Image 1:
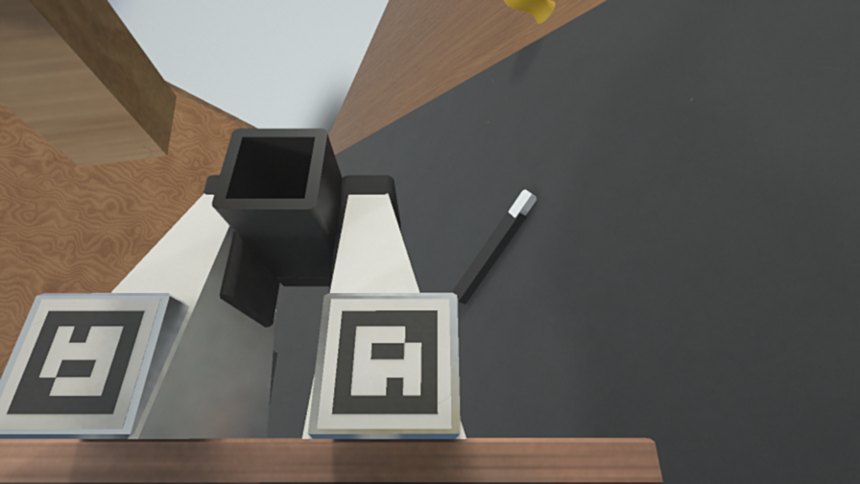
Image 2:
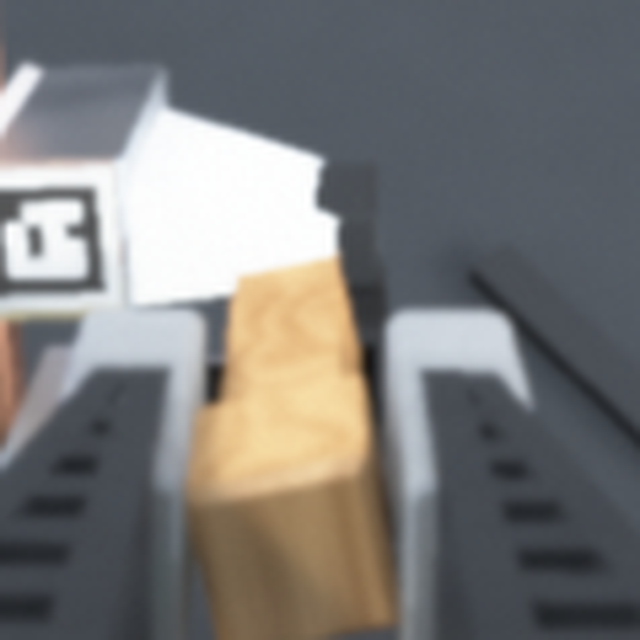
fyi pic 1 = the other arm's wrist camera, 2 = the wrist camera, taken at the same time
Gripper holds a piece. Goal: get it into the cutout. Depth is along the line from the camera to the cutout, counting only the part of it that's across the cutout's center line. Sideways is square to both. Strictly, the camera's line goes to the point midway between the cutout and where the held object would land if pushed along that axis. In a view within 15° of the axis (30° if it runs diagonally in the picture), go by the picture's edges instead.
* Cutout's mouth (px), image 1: [272, 166]
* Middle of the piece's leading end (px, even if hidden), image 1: [133, 133]
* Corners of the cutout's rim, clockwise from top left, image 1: [242, 136], [315, 136], [304, 198], [225, 198]
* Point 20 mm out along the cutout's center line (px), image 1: [206, 49]
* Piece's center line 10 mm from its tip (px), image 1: [72, 67]
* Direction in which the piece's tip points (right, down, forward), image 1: [0.00, 0.46, 0.89]
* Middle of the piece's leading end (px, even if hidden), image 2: [296, 307]
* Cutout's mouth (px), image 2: [323, 397]
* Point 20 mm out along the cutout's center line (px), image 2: [325, 483]
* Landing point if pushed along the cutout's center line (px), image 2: [296, 274]
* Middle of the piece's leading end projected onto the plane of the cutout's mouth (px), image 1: [175, 177]
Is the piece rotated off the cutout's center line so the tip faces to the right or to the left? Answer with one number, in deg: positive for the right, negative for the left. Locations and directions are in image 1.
0
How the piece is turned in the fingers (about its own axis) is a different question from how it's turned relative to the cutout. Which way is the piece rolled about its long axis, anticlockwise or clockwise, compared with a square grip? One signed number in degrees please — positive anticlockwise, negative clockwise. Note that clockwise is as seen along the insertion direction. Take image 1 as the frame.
13
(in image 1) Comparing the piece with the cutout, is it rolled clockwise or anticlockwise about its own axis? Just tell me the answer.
Anticlockwise
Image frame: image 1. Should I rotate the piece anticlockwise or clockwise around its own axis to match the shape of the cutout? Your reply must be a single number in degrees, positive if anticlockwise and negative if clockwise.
-10
